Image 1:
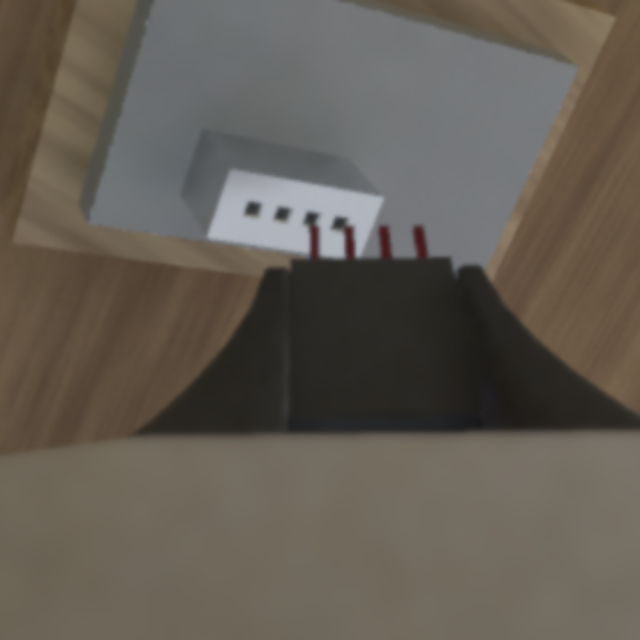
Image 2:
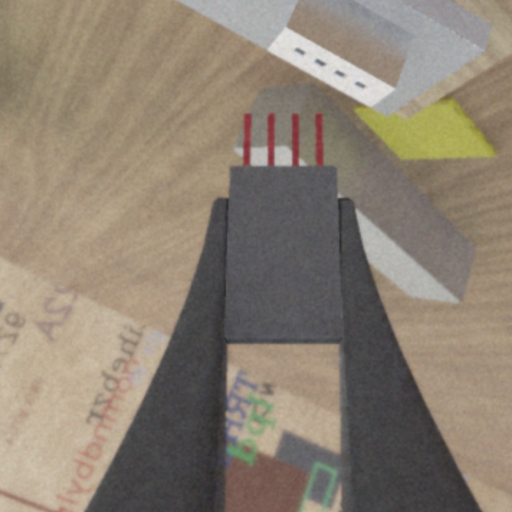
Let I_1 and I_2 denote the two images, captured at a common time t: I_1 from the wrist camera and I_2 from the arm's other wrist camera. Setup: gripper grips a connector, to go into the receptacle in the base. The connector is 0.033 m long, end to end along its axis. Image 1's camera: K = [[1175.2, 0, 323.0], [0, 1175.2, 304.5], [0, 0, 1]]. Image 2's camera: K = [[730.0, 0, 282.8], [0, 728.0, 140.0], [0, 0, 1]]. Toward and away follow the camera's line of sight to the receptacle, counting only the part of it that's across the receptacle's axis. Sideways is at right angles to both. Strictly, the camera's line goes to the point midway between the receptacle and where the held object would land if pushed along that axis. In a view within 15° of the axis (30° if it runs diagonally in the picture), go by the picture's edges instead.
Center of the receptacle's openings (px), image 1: (297, 217)
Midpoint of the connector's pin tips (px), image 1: (366, 229)
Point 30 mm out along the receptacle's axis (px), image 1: (418, 377)
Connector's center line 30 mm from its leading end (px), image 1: (382, 413)
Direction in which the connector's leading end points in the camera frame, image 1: [-0.01, -0.54, 0.84]
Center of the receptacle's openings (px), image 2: (330, 69)
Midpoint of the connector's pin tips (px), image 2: (283, 114)
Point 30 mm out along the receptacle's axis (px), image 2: (255, 249)
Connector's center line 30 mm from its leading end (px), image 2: (283, 319)
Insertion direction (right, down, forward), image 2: [0.36, -0.84, 0.41]
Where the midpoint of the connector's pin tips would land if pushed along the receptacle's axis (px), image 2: (303, 68)
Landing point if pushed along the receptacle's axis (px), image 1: (334, 191)
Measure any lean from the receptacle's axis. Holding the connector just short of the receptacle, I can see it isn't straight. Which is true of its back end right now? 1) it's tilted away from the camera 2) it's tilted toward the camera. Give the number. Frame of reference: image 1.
2
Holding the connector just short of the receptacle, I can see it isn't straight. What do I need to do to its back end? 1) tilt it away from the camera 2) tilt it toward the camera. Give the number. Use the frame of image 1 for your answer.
1
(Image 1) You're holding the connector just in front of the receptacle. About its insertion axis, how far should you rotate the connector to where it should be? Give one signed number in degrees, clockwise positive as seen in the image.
+21°
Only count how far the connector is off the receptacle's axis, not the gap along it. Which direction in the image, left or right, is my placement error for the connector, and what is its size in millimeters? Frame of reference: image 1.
Right, 4.8 mm
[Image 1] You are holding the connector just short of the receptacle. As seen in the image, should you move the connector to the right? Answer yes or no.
No
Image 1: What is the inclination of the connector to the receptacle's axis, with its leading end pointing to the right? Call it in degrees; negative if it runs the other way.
17
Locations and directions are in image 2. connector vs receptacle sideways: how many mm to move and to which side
3.8 mm, right
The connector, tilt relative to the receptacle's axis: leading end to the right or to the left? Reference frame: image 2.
Left
